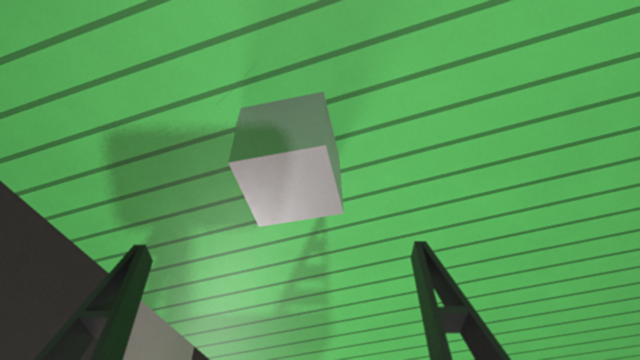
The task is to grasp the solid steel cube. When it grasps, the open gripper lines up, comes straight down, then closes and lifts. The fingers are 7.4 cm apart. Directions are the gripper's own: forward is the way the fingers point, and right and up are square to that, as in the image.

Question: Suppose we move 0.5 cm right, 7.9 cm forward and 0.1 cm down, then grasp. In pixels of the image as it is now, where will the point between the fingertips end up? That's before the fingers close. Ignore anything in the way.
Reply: [304, 102]

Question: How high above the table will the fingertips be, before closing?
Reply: 0.9 cm

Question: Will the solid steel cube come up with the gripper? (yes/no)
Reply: no
